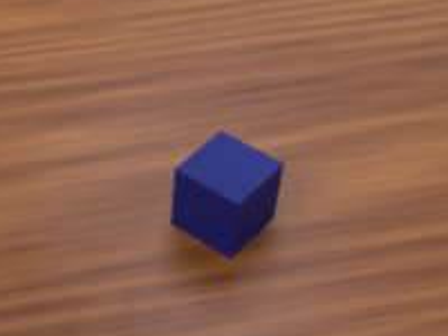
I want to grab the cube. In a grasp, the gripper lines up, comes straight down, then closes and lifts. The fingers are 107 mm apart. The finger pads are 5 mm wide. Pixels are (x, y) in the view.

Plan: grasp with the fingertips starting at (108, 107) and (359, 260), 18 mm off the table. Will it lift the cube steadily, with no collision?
Yes
